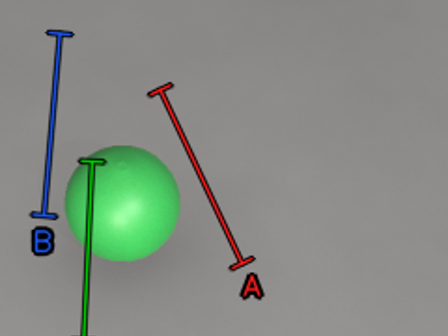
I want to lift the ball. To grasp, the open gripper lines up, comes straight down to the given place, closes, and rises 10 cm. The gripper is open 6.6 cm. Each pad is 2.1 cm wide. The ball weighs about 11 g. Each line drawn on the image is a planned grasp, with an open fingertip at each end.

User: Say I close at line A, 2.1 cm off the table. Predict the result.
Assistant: A finger catches its edge, and pushes it aside.
